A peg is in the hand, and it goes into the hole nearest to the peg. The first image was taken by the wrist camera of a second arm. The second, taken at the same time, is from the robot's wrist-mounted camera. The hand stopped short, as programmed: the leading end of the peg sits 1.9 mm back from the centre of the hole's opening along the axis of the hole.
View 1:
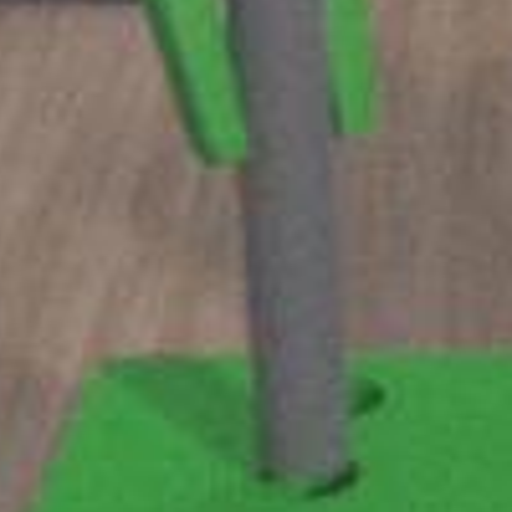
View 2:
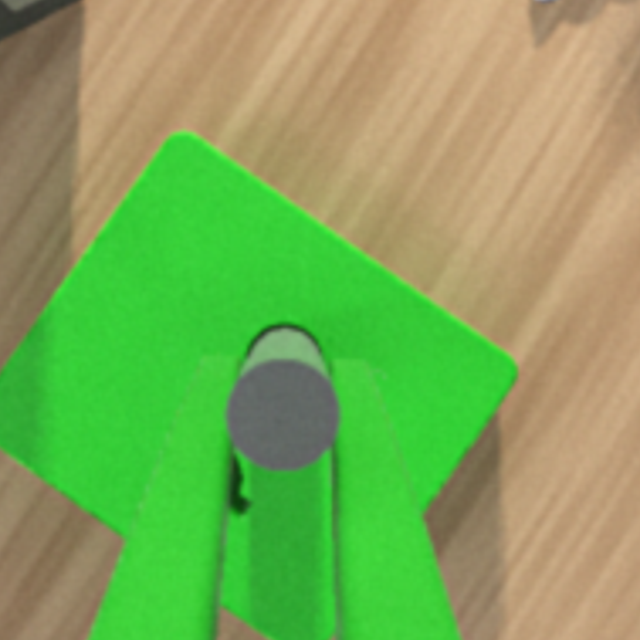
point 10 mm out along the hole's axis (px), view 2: (283, 367)
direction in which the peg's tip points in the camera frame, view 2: [0.00, 0.14, 0.99]
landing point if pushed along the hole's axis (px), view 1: (306, 476)
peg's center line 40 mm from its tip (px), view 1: (277, 40)
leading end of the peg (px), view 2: (285, 364)
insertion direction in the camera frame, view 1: [0.05, 0.92, 0.39]
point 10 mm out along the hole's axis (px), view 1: (301, 377)
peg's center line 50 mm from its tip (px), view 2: (283, 399)
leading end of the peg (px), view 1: (305, 457)
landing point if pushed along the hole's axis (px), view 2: (285, 363)
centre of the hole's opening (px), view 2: (284, 362)

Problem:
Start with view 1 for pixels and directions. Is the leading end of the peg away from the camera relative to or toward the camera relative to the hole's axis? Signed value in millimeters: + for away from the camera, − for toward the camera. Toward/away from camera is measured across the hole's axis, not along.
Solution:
0

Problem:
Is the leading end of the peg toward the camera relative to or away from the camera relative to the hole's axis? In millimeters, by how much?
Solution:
0 mm
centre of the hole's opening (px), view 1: (308, 476)
